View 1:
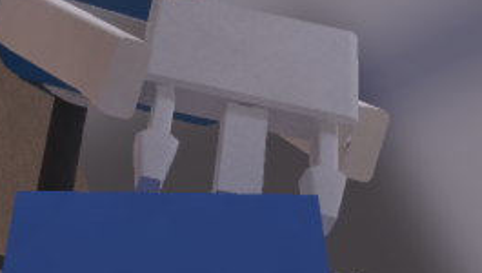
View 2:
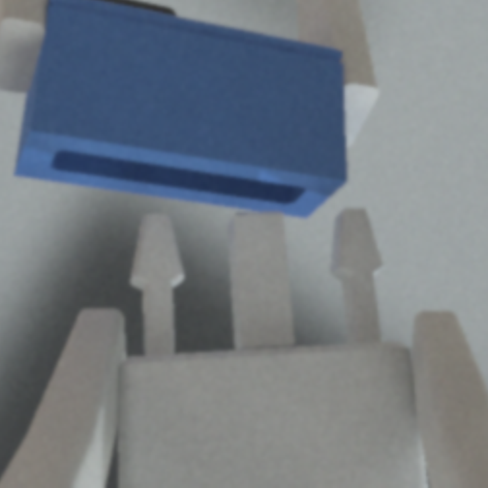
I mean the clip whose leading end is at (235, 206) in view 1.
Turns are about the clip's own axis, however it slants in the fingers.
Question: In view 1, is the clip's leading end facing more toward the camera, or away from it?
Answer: Toward
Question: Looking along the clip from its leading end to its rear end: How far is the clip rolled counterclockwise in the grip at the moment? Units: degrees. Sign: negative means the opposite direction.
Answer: 11
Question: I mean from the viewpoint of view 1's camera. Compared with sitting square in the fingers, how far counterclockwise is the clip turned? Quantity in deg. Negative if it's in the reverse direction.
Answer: 11
